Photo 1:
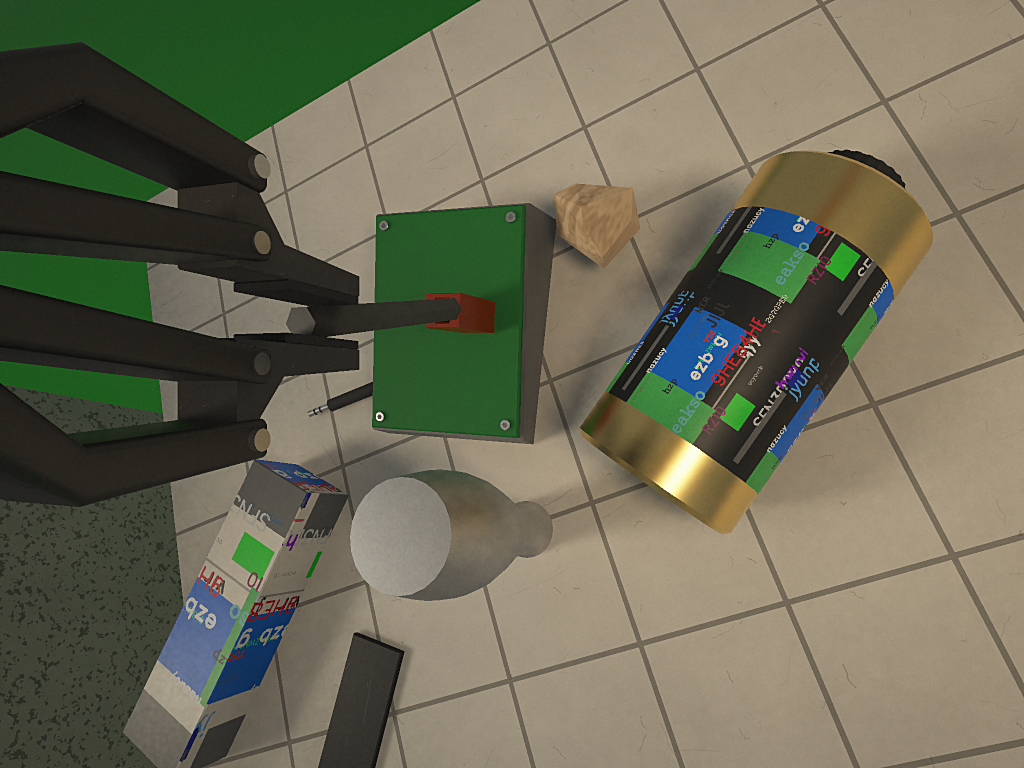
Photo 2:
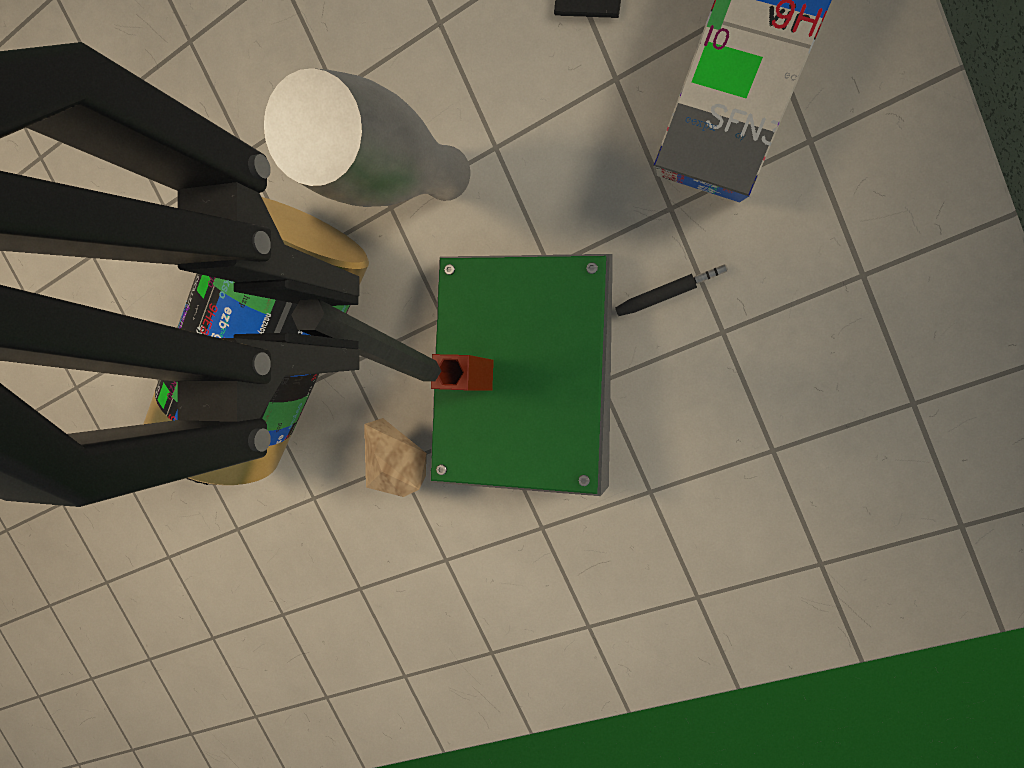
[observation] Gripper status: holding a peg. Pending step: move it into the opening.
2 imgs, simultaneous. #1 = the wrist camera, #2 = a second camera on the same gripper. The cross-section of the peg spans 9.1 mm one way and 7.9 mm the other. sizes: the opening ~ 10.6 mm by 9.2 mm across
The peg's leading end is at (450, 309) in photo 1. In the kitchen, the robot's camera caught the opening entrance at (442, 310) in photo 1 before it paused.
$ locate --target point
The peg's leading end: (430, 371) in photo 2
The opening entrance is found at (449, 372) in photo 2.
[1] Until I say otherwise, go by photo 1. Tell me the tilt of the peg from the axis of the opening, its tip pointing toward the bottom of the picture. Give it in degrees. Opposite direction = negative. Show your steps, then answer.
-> Tip at (450, 309)
50 mm back along its center line: (372, 316)
If it were straight, that would be at (372, 292)
The difference has a component of 23.3 px toward the bottom of the picture
At about 3.42 px/mm, that's 23.3 / 3.42 = 6.8 mm
Its rear end leans asin(6.8 / 50) = 8° that way, so its tip points toward the top of the picture
Final answer: -8

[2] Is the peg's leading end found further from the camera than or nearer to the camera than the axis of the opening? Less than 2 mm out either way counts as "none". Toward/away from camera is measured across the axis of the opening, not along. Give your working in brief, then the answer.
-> Photo 1: tip at (450, 309), opening at (442, 310)
Photo 2: tip at (430, 371), opening at (449, 372)
Let g be the gap along the axis, d the offset away from photo 1's camera, and s the offset downward in photo 1
s ≈ -1.1 mm
In photo 1 it looks -2.9 mm out along the axis: 0.48 g + 0.88 d = -2.9
In photo 2 it looks 7.3 mm out along the axis: 0.35 g - 0.93 d - 0.12 s = 7.3
Solving: g = 4.8 mm, d = -5.9 mm
Final answer: nearer

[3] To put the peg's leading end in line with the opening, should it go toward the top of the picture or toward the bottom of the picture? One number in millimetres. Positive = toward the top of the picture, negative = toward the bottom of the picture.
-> -1.1
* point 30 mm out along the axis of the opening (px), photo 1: (400, 302)
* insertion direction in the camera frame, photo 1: [0.35, -0.02, 0.94]
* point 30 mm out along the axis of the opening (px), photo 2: (417, 368)
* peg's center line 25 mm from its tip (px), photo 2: (402, 358)
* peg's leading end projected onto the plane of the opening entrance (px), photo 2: (434, 371)
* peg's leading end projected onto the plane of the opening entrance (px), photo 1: (456, 310)
